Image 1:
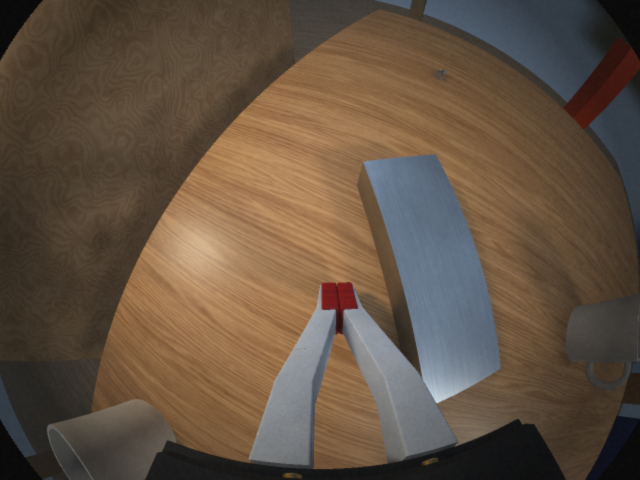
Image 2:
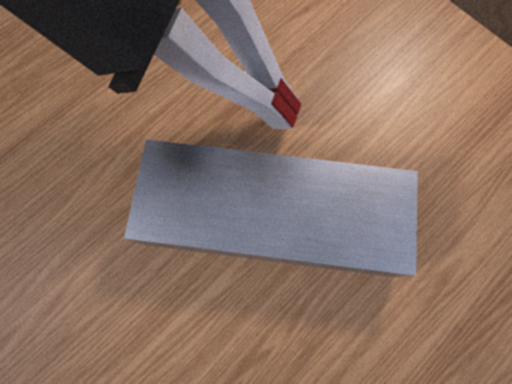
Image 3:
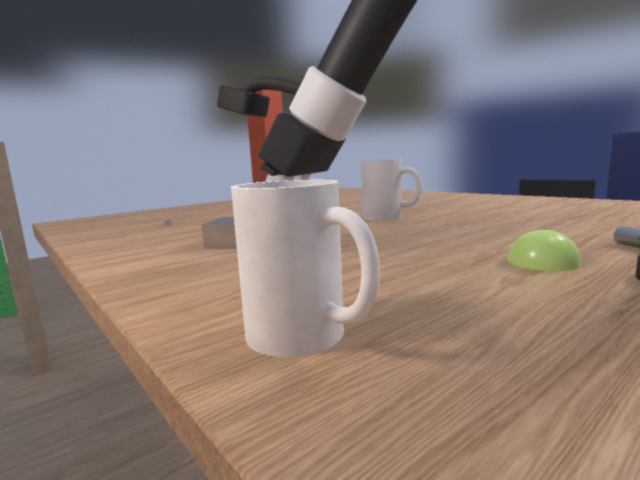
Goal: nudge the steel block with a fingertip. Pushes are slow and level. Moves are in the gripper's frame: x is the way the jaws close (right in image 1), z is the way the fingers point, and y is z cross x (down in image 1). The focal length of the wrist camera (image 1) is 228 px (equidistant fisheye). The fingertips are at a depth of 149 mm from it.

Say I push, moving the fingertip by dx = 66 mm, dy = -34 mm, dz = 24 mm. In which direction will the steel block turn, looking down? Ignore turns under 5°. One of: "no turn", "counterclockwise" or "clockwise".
clockwise

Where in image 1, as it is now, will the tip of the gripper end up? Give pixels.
[421, 235]

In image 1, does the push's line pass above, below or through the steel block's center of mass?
Above it
